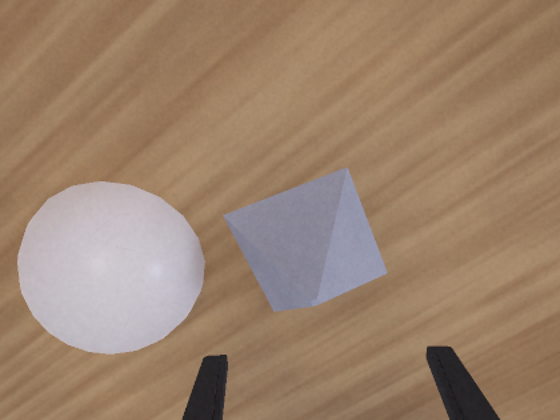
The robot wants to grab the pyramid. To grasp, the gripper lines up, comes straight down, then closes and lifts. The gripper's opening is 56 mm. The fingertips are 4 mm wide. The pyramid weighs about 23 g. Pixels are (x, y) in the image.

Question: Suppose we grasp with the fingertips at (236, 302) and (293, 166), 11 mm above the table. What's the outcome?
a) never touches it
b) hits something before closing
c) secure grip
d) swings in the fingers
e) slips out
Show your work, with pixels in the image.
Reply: Way in: clear.
The fingers overlap it by 7 mm from their tips.
They meet a corner or a slope.
That's too steep for friction to hold.
Answer: e
